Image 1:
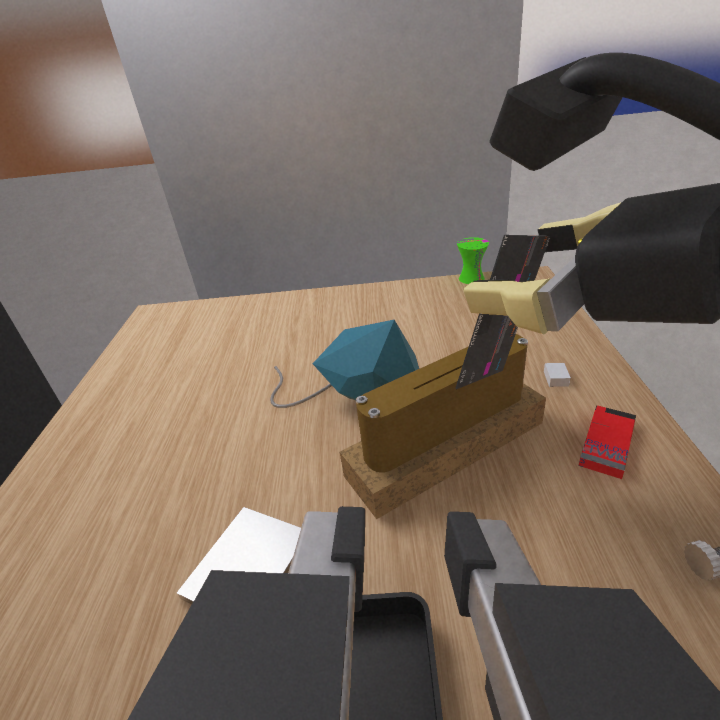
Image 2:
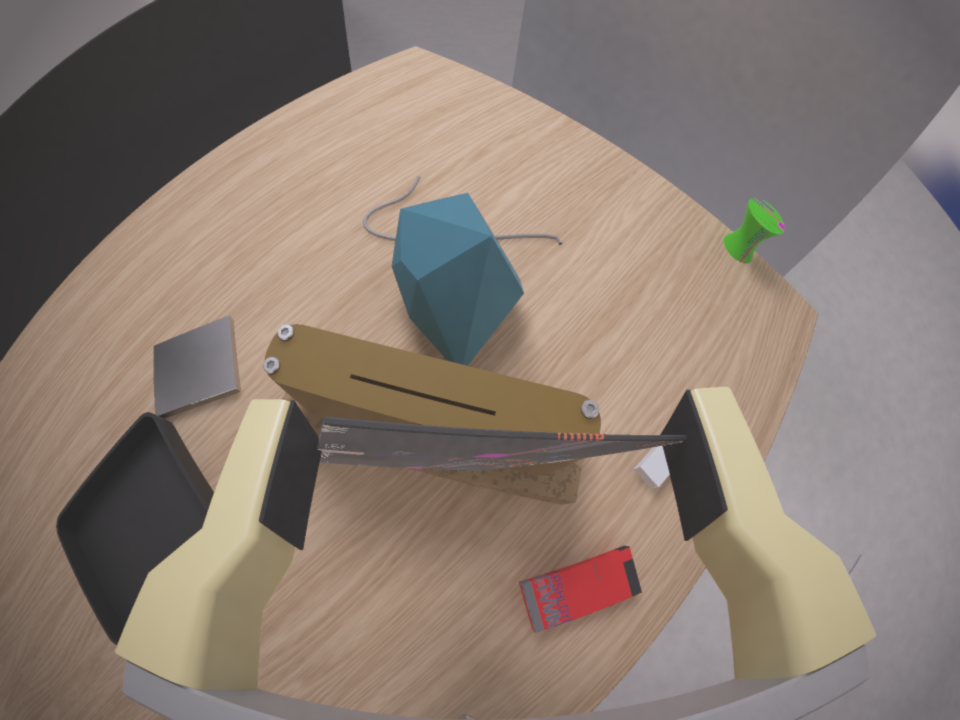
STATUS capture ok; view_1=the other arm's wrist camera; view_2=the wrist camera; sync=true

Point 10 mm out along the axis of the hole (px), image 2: (418, 385)
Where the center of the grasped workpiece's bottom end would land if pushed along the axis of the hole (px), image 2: (404, 470)
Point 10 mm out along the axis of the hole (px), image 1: (448, 360)
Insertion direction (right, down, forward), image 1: [0.09, 0.82, 0.57]
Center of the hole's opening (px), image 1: (448, 372)
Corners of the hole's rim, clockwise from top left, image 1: (413, 387), (479, 357), (480, 358), (415, 389)
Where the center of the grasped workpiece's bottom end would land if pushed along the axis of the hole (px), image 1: (479, 393)
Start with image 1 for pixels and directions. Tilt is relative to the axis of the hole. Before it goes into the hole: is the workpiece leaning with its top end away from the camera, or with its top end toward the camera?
away
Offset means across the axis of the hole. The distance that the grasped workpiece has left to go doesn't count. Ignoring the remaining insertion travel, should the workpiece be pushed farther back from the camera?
Yes.
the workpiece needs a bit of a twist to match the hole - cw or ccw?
cw
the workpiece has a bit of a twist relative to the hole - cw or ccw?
ccw
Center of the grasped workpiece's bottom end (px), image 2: (400, 466)
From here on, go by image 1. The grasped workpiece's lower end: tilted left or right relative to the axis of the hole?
Left
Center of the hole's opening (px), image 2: (420, 394)
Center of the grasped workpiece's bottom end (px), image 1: (480, 379)
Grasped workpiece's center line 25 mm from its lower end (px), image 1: (493, 341)
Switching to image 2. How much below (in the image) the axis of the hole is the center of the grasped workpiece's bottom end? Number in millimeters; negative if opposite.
27.3
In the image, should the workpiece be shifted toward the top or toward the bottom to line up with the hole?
Toward the top
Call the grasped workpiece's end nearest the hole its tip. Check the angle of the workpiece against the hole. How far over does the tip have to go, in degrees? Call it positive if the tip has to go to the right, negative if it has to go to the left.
+19°
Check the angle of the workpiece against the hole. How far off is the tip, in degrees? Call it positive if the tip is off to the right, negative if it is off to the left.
-19°
